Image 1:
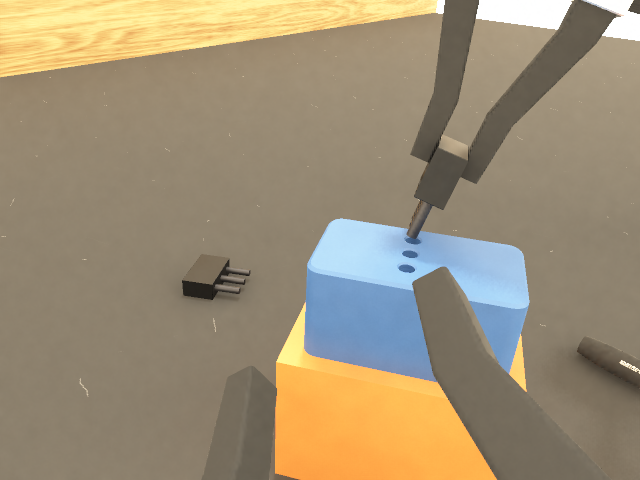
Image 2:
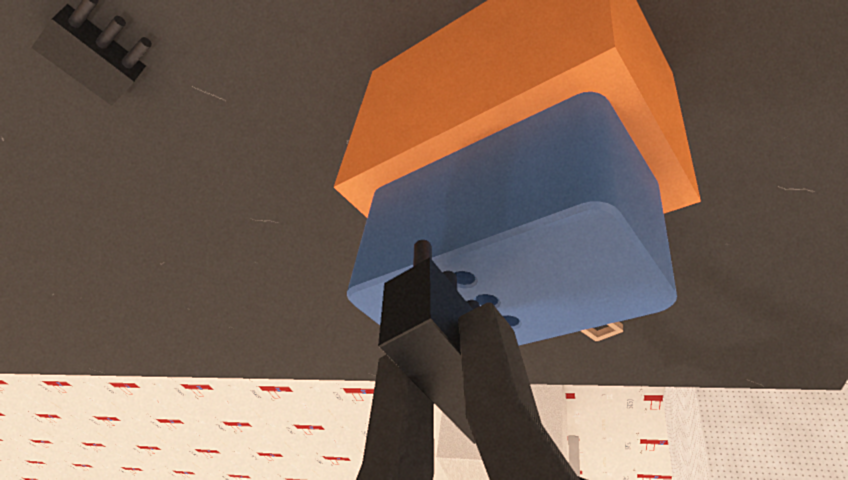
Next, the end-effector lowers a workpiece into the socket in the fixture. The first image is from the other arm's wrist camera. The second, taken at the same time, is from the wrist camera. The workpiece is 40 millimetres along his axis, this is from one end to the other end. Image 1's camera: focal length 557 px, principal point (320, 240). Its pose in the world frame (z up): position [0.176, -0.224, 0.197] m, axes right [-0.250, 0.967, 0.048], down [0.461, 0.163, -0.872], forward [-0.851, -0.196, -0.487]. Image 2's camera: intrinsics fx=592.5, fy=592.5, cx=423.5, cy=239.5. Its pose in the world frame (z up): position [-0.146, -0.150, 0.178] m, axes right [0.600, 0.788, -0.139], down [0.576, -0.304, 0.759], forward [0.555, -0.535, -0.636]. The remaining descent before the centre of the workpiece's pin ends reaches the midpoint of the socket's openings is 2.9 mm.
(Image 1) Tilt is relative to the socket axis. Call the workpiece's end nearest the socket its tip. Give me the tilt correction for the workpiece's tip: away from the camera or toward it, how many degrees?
Away from the camera, 8.6°
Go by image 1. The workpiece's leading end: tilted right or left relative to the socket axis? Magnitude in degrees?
16.9° left
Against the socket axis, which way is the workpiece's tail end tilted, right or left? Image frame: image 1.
Right
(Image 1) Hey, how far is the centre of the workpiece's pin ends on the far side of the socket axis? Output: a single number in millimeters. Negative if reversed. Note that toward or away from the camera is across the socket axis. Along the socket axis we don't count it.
17.8
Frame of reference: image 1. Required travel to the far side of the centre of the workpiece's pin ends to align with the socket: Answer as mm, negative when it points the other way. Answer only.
-17.8
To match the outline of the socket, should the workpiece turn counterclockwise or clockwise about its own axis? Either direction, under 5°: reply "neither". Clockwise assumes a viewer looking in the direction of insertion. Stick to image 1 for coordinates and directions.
neither
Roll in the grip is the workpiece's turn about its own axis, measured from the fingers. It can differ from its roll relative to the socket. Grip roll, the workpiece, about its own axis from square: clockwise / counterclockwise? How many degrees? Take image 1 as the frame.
0.0°
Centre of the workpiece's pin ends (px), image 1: (413, 227)
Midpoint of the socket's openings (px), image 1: (410, 252)
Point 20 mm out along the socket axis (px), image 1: (416, 210)
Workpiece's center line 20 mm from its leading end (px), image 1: (433, 187)
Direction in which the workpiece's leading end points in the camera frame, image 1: [-0.36, 0.85, 0.38]
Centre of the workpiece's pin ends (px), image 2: (447, 277)
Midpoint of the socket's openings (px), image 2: (486, 302)
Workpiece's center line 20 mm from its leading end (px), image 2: (450, 326)
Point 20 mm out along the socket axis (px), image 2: (481, 363)
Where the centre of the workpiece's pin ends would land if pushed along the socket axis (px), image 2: (449, 269)
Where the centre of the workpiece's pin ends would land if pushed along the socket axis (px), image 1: (413, 233)
